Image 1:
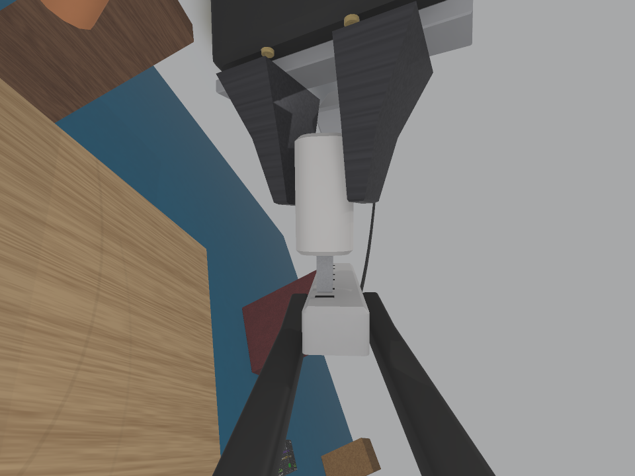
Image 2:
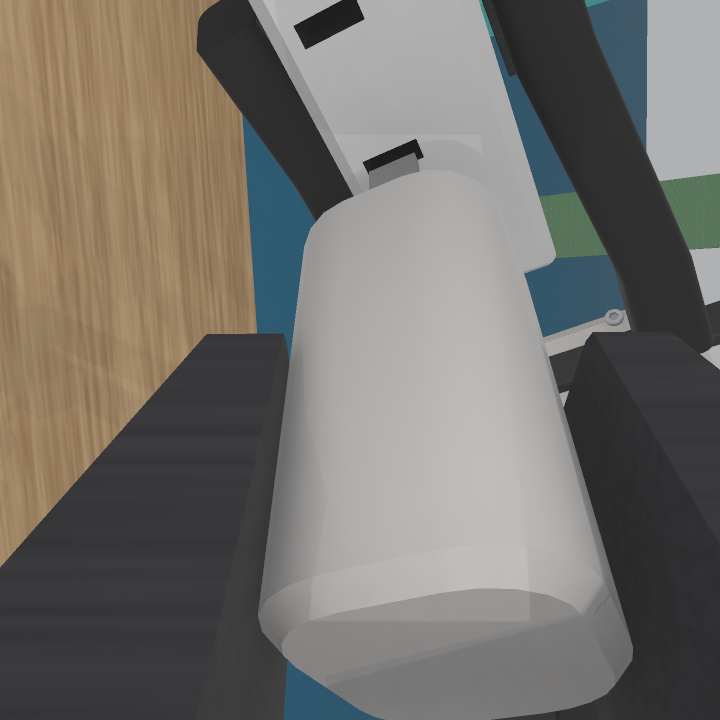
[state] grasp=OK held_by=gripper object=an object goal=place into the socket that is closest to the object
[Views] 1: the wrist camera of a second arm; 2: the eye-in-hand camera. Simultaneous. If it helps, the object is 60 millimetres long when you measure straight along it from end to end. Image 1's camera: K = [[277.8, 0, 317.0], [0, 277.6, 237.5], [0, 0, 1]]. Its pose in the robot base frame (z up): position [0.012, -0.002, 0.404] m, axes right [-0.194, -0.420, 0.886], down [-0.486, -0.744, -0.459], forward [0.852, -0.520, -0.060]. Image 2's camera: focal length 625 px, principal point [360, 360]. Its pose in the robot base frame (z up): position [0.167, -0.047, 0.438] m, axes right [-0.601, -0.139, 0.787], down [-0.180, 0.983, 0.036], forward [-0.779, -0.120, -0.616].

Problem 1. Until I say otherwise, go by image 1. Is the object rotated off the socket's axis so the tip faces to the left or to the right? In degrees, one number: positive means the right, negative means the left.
0
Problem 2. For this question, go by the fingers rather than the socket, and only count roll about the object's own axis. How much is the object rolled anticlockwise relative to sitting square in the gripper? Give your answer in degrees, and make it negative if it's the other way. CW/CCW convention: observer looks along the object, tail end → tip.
25
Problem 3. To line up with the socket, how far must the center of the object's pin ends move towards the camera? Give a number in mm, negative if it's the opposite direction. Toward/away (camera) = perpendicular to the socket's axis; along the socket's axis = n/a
0.0
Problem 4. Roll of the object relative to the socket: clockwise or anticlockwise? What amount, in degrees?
0°
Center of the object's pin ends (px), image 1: [325, 288]
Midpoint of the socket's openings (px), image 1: [325, 292]
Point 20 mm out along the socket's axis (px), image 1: [325, 244]
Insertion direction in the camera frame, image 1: [0.01, 1.00, 0.07]
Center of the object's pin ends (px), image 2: [412, 204]
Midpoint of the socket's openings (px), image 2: [411, 198]
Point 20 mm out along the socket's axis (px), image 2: [419, 289]
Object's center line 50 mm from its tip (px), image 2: [443, 539]
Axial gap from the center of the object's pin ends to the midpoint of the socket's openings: 1.7 mm
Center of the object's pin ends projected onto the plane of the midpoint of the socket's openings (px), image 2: [411, 198]
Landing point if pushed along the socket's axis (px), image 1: [325, 292]
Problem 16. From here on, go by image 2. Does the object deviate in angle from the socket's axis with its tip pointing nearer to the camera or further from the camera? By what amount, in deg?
0°
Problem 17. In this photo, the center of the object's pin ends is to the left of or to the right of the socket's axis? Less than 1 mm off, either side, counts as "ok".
ok
